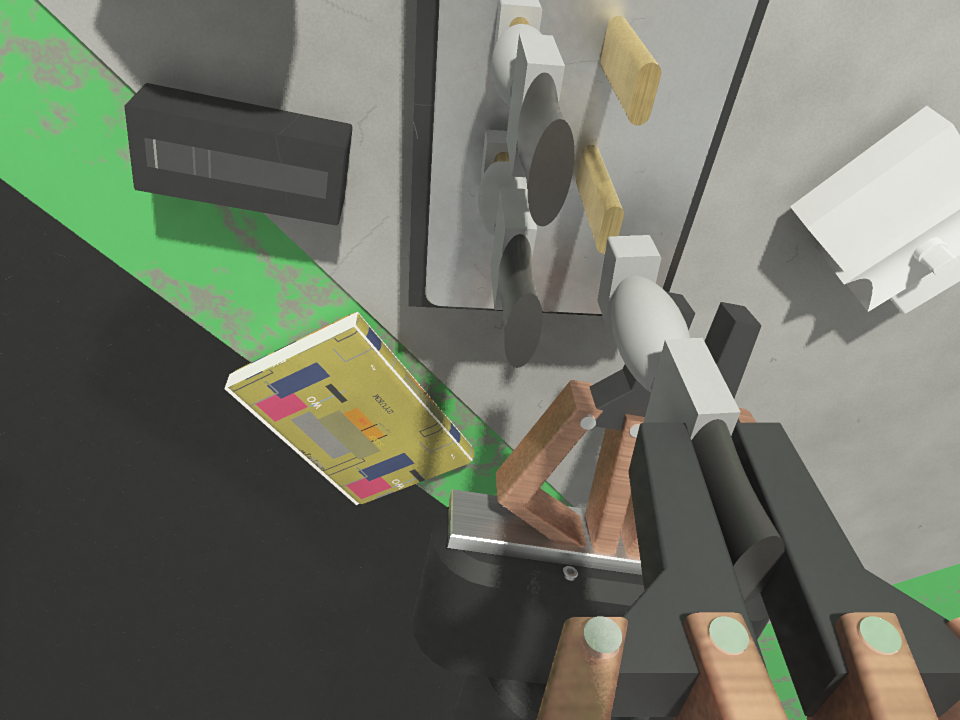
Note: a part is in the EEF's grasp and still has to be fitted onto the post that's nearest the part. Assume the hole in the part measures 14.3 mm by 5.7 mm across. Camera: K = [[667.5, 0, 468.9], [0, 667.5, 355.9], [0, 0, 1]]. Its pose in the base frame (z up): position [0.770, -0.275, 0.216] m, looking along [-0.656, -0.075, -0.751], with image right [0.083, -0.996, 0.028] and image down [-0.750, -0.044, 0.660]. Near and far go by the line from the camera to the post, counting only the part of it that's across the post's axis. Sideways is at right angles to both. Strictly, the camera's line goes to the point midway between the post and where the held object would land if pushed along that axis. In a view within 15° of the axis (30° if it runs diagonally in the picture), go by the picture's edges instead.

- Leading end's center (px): (622, 269)
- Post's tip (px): (610, 230)
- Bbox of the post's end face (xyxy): [596, 206, 624, 253]
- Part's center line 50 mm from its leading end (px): (692, 432)
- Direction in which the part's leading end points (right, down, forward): [-0.07, -0.67, 0.74]
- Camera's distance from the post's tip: 17.3 cm
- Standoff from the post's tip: 16.8 mm
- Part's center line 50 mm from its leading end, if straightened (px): (680, 431)
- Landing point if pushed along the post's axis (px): (609, 231)
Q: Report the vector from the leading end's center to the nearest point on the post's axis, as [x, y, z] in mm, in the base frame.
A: [0.2, -0.2, 0.0]
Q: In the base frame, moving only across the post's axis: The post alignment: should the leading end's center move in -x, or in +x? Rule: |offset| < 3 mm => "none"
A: none
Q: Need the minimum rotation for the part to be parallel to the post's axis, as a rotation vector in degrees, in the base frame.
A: [-3, 0, 0]
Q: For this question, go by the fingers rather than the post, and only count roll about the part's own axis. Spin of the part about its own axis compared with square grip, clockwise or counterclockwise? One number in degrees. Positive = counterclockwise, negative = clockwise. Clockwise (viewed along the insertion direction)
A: 0.0
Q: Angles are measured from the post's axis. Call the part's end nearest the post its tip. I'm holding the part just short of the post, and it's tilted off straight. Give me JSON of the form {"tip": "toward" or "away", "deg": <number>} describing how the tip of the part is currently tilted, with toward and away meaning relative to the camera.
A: {"tip": "toward", "deg": 1.6}
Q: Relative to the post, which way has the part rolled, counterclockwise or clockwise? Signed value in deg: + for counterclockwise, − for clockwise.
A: 4.7
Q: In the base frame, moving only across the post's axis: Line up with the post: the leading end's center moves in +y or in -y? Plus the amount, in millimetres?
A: -y, 0.2 mm
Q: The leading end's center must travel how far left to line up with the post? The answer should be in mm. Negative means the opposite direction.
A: -0.3
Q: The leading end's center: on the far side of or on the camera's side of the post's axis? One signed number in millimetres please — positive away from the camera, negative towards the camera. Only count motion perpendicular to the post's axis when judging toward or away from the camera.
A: 0.1
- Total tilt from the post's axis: 2.7°
